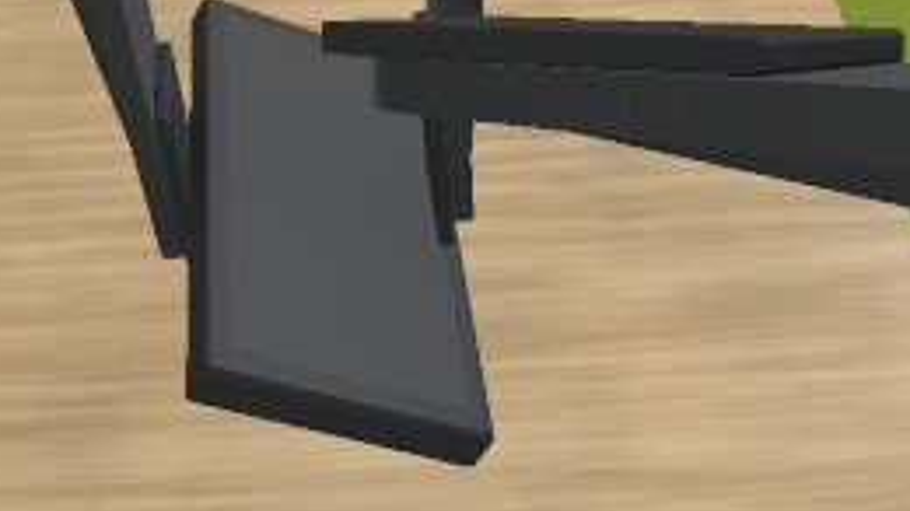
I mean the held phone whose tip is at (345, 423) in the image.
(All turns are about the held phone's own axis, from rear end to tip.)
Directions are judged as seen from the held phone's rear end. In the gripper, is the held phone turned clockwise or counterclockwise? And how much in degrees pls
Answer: 31° counterclockwise

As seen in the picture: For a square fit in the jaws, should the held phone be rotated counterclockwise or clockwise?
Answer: Counterclockwise

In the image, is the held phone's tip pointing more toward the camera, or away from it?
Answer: Toward

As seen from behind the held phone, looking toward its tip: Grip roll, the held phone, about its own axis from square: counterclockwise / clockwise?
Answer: Counterclockwise

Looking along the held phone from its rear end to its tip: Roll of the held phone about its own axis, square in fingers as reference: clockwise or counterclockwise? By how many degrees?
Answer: 31° counterclockwise
